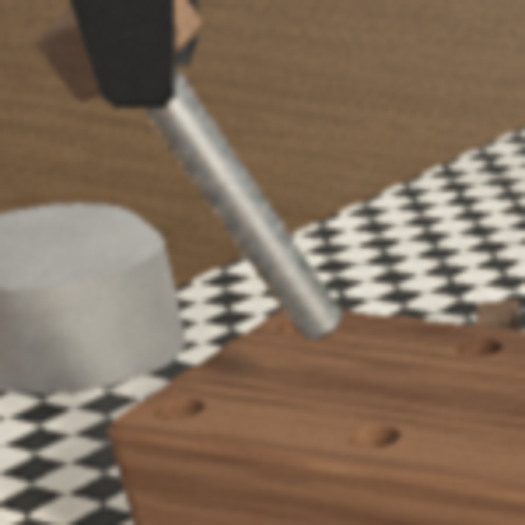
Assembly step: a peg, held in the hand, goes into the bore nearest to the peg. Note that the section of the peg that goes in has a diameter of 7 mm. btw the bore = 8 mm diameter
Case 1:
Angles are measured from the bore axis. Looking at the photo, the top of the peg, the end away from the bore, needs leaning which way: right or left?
right
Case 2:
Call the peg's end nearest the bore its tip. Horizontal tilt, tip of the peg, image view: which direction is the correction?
Left
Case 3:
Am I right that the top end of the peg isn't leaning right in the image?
Yes
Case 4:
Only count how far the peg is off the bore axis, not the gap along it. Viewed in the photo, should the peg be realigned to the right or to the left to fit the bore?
Right
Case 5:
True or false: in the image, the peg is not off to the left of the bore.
False
